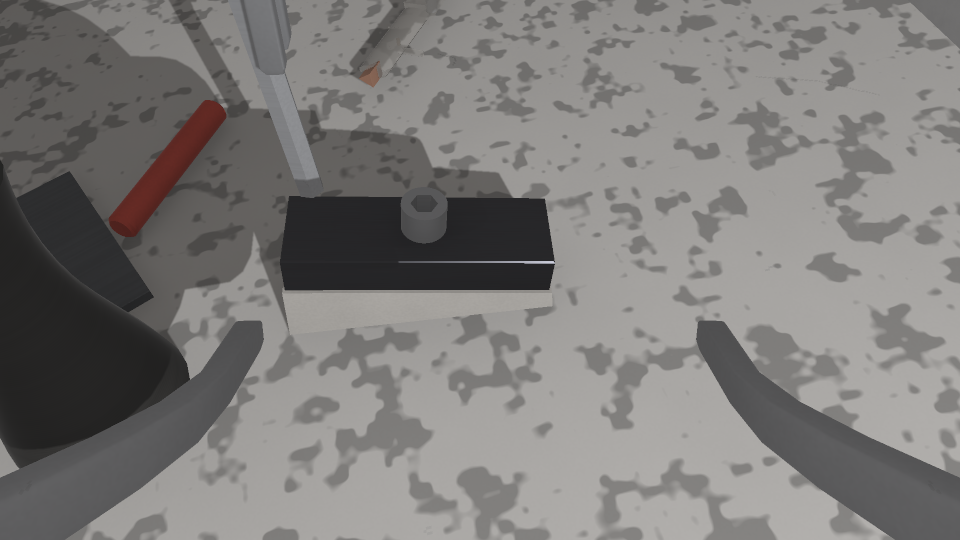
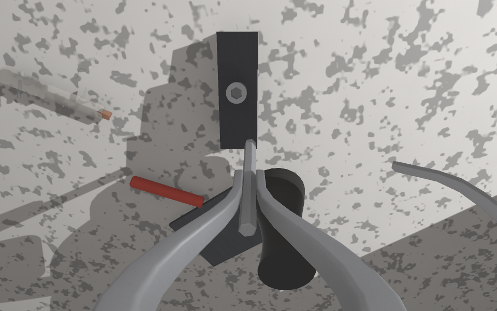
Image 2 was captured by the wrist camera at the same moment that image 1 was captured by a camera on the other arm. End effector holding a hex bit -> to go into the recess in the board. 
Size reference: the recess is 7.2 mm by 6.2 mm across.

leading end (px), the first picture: (311, 190)
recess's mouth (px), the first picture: (424, 203)
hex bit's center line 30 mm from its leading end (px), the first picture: (275, 87)
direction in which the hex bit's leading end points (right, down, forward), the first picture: [0.09, 0.65, 0.76]
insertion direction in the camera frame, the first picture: [-0.07, 0.65, 0.76]
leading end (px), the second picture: (250, 143)
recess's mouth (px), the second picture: (236, 93)
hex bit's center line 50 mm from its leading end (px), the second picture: (248, 194)
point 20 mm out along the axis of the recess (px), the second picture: (234, 96)
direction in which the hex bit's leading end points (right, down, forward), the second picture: [0.02, -0.45, 0.89]
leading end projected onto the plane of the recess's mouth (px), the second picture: (250, 138)
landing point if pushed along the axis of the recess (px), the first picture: (316, 225)
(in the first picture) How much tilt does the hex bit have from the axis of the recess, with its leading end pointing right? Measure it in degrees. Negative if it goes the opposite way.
9
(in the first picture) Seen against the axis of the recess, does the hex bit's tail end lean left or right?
left
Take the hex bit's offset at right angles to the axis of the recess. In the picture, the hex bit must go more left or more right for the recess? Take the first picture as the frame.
More right
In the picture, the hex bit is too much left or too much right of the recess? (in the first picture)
Too much left
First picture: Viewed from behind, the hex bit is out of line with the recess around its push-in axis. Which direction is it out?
Clockwise
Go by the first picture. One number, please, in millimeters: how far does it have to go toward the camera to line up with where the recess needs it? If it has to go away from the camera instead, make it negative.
-6.6 mm
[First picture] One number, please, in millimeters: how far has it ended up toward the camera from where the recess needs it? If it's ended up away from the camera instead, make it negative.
+6.6 mm
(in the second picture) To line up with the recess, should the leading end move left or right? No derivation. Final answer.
left
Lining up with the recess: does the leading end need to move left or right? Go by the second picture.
left
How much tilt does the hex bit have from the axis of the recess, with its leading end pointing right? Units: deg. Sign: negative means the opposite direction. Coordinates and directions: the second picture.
1
